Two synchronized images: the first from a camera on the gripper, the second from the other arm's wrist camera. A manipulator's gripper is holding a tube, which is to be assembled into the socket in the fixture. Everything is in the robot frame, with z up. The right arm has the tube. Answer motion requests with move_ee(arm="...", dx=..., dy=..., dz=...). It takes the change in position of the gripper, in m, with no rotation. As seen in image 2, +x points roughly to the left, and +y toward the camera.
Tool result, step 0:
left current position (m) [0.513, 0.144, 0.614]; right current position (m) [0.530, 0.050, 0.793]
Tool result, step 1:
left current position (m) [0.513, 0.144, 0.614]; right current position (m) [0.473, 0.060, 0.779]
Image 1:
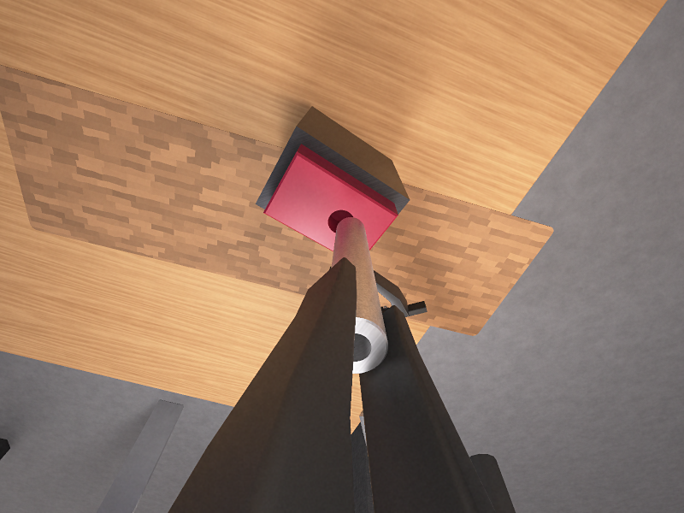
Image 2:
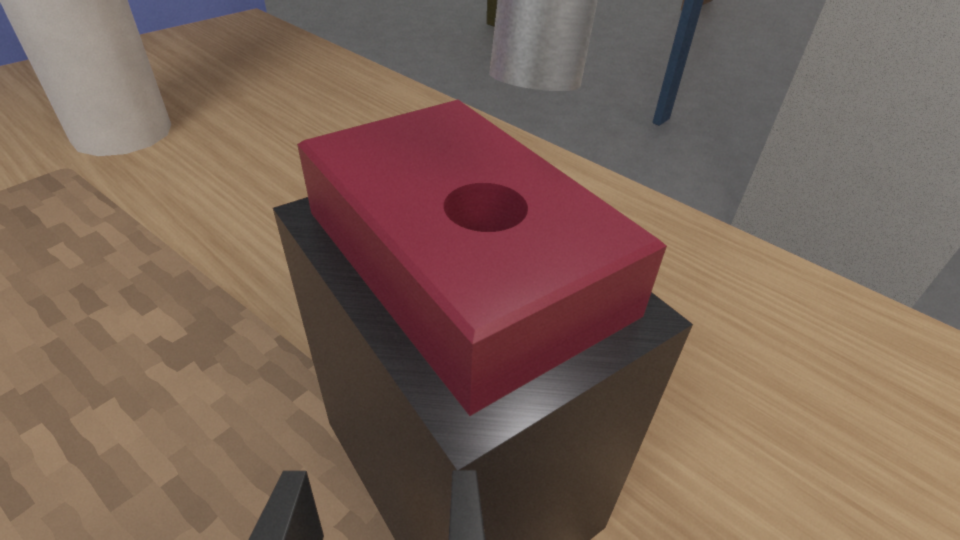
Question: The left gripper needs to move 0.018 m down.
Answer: move_ee(arm="left", dx=0.000, dy=0.000, dz=-0.018)
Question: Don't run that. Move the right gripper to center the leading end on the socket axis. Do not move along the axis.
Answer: move_ee(arm="right", dx=0.009, dy=0.004, dz=0.000)
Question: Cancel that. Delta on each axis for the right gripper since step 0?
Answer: [-0.057, 0.010, -0.014]
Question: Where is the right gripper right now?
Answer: [0.473, 0.060, 0.779]
